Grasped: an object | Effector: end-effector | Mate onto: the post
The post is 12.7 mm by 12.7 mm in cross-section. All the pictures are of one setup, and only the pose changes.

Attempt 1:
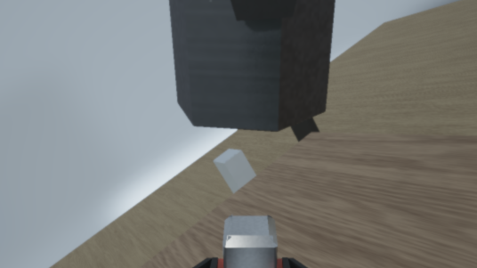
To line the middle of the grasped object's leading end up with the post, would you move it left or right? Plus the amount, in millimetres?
Right, 0.2 mm
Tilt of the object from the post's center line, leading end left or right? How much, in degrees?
0°
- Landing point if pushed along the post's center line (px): (249, 231)
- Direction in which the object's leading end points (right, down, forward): [0.00, 0.88, 0.47]

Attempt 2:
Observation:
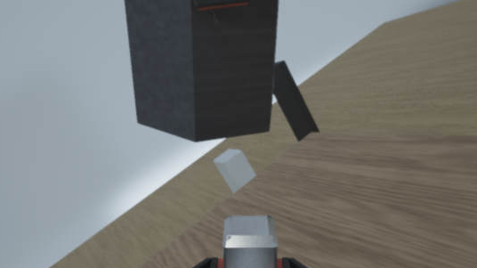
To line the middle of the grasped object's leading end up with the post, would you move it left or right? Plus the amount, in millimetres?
Right, 8.6 mm
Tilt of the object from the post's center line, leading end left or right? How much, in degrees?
Left, 2°
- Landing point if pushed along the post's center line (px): (214, 222)
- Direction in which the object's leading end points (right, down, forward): [-0.04, 0.86, 0.50]

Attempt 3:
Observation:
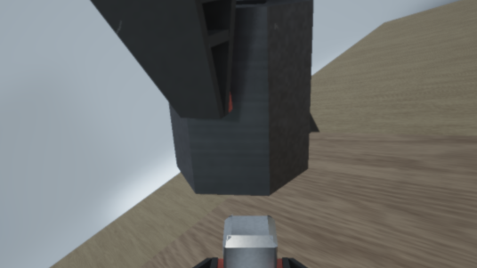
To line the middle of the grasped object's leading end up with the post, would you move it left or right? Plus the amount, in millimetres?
Right, 2.0 mm
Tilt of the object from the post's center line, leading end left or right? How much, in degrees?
Right, 2°
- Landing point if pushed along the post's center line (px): (241, 220)
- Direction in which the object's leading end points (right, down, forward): [0.04, 0.88, 0.47]
